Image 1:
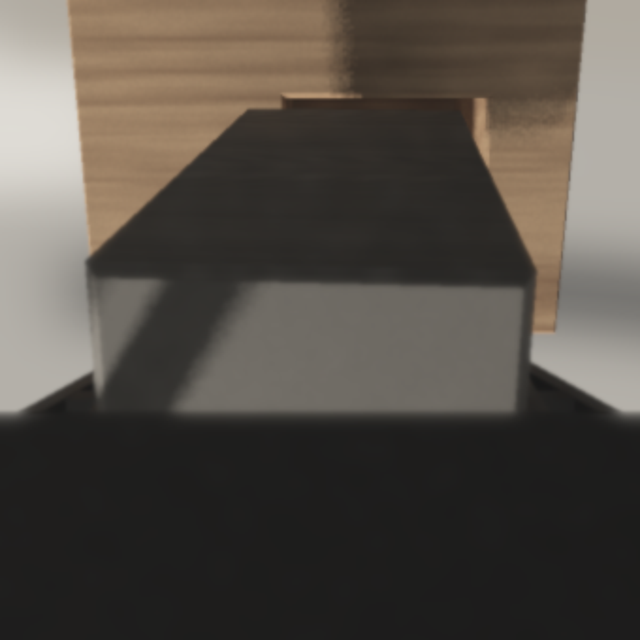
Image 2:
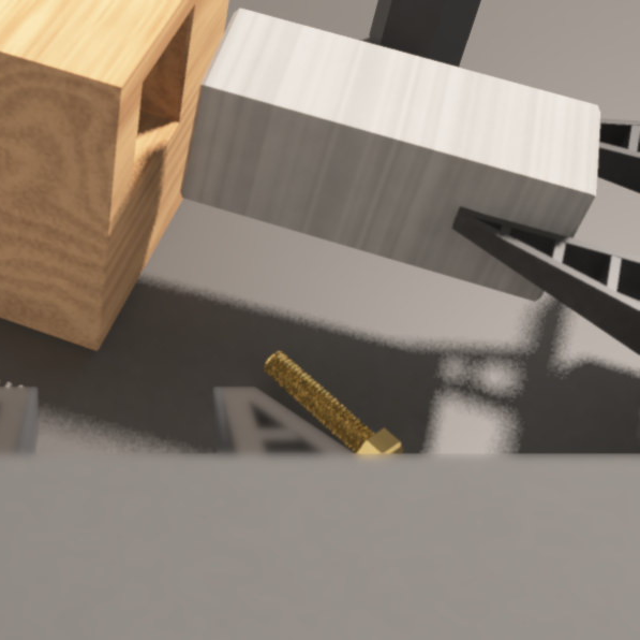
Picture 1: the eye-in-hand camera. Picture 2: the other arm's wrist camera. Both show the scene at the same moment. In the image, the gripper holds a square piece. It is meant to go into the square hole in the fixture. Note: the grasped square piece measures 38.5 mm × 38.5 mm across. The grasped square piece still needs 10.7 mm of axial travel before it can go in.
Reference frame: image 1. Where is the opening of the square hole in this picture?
(384, 197)
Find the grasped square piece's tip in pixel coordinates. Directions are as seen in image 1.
(352, 211)
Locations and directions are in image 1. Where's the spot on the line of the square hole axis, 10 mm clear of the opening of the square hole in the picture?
(387, 211)
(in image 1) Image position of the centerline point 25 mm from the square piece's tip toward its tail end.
(346, 246)
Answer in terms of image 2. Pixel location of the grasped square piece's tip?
(206, 102)
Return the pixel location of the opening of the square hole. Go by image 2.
(162, 104)
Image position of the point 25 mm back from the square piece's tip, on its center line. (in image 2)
(293, 126)
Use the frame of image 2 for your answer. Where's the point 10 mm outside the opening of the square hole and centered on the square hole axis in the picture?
(196, 114)
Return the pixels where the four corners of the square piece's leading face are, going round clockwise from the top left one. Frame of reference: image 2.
(233, 12), (212, 116), (179, 190), (200, 84)
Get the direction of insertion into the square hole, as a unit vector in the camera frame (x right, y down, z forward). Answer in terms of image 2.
[-0.93, -0.32, 0.20]
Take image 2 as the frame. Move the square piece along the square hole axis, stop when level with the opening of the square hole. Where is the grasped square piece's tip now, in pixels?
(170, 91)
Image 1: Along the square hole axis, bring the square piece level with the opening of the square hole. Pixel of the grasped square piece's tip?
(350, 196)
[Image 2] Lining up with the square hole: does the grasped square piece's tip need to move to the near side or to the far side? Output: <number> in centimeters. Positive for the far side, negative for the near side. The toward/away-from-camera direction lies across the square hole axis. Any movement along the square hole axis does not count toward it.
-0.5
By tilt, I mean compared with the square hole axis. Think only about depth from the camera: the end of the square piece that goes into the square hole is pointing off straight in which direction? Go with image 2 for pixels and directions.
Toward the camera
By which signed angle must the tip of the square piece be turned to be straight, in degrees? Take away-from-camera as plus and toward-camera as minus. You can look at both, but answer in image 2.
+5°
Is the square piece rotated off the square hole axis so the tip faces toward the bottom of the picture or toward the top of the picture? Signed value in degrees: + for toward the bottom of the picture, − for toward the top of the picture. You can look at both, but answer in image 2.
1
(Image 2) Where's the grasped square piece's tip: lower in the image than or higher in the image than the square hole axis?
Higher
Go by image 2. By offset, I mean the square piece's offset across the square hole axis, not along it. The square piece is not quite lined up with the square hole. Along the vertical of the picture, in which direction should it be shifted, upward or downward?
Downward
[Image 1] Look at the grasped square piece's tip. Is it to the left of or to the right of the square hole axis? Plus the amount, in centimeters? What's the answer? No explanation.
0.7 cm left
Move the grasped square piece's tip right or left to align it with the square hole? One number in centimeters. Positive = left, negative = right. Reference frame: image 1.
-0.7
